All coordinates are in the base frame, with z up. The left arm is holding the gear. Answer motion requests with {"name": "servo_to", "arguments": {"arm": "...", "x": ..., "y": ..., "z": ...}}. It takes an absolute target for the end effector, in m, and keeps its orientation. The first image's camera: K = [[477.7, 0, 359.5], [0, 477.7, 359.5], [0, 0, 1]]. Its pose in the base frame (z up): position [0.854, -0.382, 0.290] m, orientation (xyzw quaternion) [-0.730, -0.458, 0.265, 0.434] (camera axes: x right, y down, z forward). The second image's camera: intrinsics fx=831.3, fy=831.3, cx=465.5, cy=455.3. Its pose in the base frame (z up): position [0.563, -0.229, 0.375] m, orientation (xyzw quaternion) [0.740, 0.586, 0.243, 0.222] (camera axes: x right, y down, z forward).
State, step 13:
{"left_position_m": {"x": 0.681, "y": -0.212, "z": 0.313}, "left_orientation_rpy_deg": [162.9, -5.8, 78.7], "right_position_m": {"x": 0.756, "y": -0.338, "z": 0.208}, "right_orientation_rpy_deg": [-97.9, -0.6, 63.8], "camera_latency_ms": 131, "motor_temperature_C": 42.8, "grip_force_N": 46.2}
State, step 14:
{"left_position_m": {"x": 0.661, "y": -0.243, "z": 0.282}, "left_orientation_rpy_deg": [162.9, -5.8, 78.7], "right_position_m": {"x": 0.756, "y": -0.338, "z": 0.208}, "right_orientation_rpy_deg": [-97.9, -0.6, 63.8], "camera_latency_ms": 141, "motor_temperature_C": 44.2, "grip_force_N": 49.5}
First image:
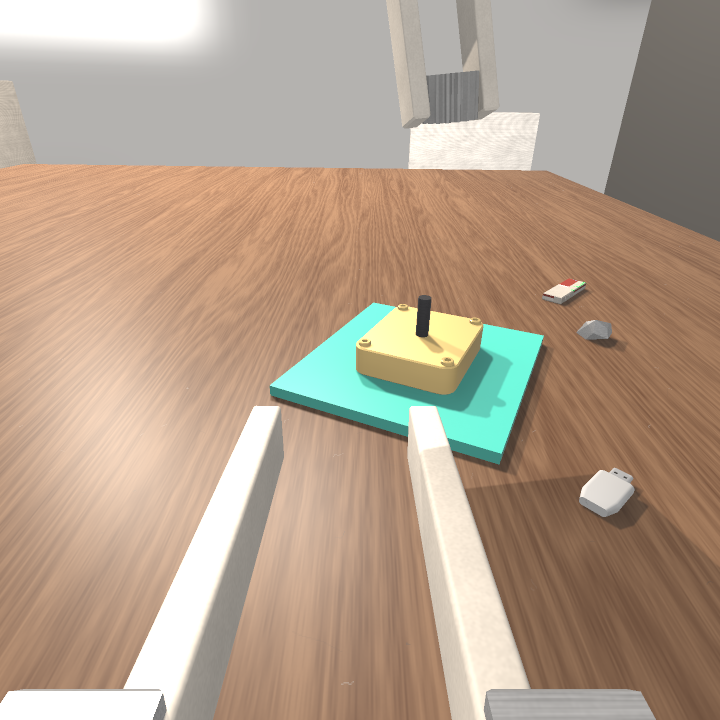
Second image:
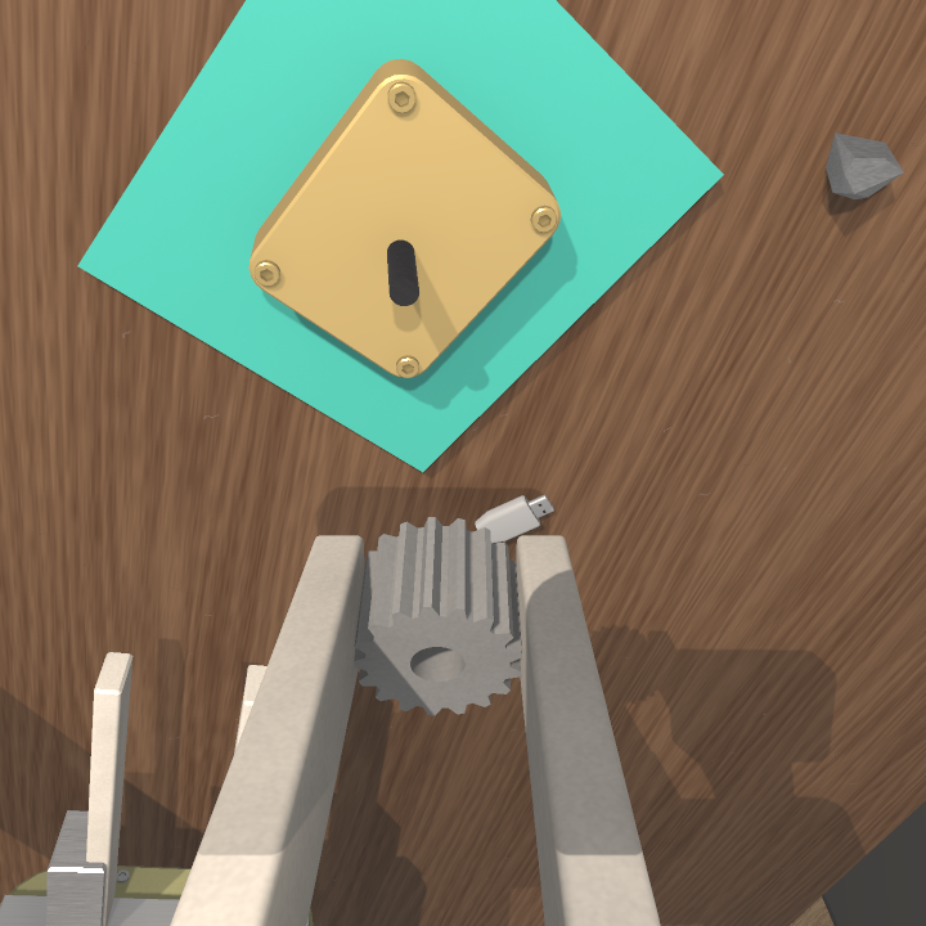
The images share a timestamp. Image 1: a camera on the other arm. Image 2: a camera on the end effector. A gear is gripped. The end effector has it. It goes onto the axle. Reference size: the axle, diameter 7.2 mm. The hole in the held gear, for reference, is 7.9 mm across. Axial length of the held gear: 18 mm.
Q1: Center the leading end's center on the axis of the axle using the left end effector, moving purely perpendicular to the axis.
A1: {"name": "servo_to", "arguments": {"arm": "left", "x": 0.654, "y": -0.244, "z": 0.282}}
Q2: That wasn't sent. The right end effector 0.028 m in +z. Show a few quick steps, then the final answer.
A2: Now at {"x": 0.756, "y": -0.338, "z": 0.208}
Move by {"x": 0.000, "y": 0.000, "z": 0.028}
x: 0.756 + 0.000 = 0.756
y: -0.338 + 0.000 = -0.338
z: 0.208 + 0.028 = 0.236
=> {"name": "servo_to", "arguments": {"arm": "right", "x": 0.756, "y": -0.338, "z": 0.236}}
